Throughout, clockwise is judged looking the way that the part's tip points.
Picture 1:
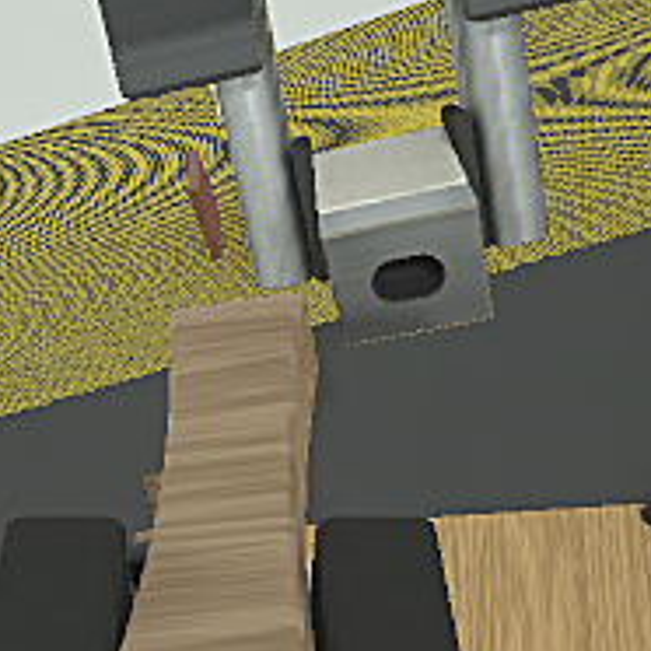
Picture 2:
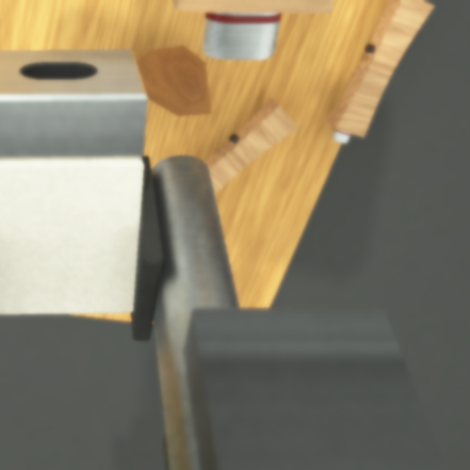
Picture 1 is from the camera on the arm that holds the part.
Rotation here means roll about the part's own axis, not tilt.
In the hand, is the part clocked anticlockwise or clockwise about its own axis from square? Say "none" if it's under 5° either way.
anticlockwise
